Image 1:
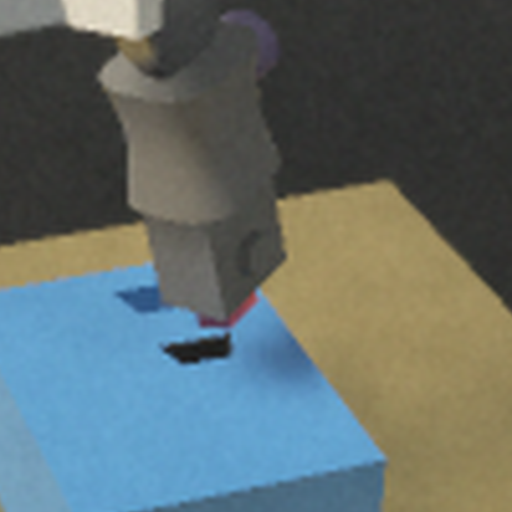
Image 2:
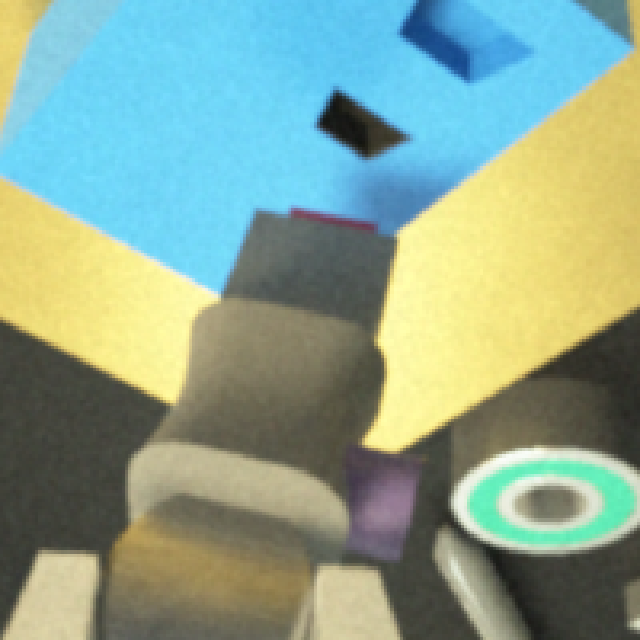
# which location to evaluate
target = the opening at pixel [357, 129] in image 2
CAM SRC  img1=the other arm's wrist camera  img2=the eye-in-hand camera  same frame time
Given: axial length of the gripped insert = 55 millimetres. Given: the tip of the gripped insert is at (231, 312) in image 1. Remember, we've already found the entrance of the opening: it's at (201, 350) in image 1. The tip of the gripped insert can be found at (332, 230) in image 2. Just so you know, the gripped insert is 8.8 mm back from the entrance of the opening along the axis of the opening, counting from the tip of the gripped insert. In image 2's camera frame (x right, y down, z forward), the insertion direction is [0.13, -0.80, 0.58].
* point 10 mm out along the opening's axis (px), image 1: (202, 285)
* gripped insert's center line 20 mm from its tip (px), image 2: (286, 367)
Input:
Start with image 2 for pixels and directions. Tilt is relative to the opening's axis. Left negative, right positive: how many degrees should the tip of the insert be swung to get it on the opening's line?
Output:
-9.3°
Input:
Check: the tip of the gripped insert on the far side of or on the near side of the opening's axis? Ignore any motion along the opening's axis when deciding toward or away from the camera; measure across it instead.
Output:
far side
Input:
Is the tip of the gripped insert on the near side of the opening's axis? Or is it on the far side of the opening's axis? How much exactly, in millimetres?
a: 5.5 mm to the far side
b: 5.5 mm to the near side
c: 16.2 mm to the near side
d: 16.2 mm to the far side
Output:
a
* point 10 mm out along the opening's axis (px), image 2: (353, 199)
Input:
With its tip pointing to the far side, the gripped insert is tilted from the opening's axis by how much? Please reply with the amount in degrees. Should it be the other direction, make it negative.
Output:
7.0
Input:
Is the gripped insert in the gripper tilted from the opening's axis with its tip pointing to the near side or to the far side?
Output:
far side
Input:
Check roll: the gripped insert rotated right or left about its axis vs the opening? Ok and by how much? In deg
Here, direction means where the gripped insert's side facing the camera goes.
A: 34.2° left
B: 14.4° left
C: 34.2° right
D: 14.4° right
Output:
A
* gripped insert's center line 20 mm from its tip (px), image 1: (205, 183)
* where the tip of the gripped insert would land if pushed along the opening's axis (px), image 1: (229, 369)
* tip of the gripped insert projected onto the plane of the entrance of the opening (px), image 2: (336, 169)
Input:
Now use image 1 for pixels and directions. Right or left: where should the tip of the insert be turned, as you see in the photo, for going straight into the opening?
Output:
left
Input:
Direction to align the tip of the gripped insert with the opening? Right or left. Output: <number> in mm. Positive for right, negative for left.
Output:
-3.8
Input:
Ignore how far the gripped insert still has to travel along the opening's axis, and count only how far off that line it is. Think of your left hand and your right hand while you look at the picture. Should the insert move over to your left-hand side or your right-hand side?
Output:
It should move over to the left-hand side.
